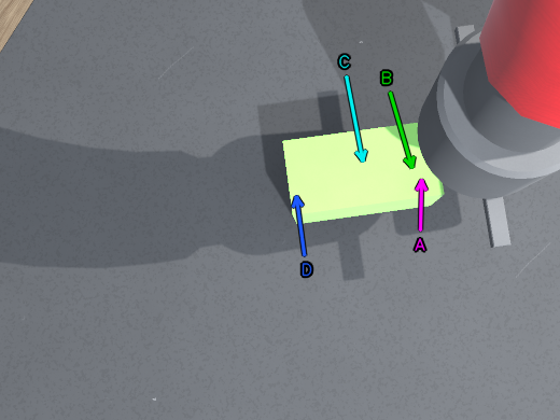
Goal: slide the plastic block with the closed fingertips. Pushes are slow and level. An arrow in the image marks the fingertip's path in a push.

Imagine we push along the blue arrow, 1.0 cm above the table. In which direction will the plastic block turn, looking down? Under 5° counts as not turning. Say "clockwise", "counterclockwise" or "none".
clockwise
